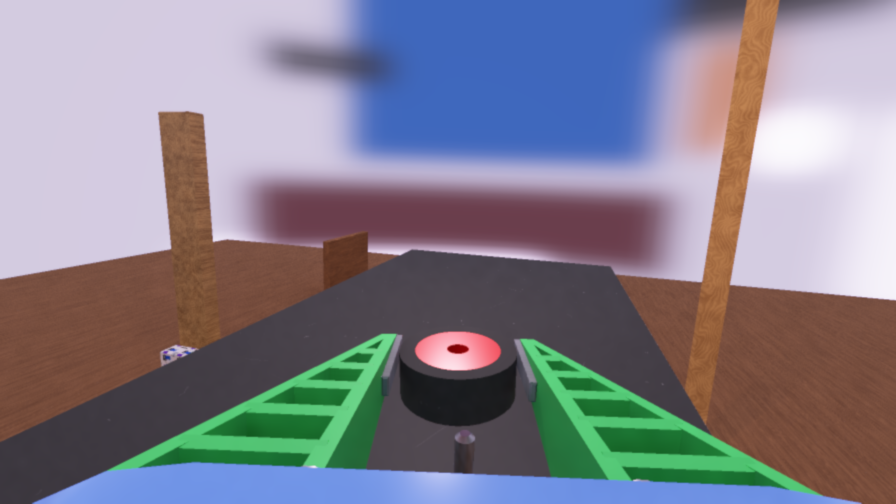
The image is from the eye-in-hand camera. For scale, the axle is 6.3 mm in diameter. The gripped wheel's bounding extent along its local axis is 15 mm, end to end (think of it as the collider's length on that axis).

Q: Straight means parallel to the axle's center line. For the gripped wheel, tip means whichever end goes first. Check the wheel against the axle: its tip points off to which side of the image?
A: Right

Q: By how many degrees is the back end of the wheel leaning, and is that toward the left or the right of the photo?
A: 2°, toward the left.

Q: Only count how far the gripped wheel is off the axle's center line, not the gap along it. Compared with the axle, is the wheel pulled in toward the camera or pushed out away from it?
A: Pushed out

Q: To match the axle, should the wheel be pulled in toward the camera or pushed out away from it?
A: Pulled in

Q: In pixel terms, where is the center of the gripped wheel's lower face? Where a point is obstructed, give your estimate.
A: x=457, y=391

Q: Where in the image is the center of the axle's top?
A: x=465, y=433

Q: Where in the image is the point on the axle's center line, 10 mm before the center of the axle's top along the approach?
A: x=466, y=404

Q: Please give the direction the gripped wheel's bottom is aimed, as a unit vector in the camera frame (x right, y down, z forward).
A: [0.00, 0.98, 0.21]

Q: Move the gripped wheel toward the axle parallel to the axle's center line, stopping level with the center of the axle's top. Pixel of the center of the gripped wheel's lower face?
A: x=456, y=427
